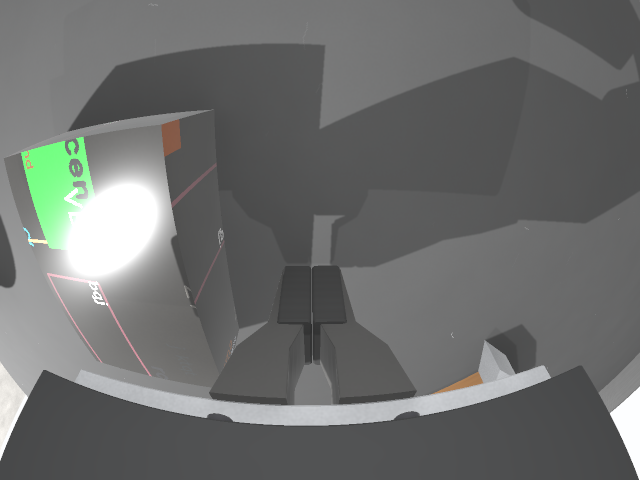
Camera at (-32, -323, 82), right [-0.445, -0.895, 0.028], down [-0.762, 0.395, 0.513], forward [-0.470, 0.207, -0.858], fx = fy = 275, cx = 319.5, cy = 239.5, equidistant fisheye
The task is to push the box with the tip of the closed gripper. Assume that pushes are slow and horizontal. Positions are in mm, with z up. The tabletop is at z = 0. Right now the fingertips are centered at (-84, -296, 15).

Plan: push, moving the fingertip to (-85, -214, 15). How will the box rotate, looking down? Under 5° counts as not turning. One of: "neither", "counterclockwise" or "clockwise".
clockwise

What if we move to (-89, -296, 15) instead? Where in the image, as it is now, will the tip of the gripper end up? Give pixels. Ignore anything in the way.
(318, 299)
